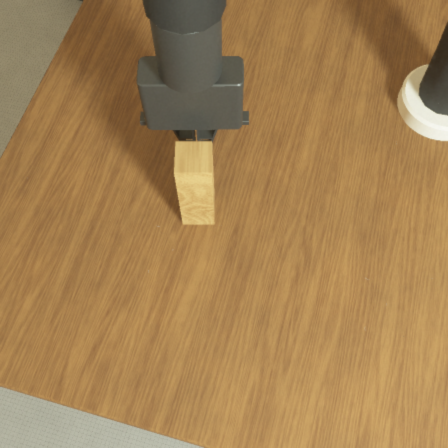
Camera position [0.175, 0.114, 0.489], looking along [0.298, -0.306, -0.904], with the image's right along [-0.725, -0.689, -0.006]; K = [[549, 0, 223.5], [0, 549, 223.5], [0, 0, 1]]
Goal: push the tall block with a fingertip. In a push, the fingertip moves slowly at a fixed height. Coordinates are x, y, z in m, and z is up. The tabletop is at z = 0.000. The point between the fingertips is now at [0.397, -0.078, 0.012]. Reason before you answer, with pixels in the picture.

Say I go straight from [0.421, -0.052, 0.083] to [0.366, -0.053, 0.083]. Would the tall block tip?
Center of mass: [196, 186]
Path: [154, 124] to [199, 159]
The push is 0.083 m up, and the edge of the base is 0.018 m past the center of mass.
Tipping takes table friction over about 0.2, and most tables have more.
Answer: Yes.
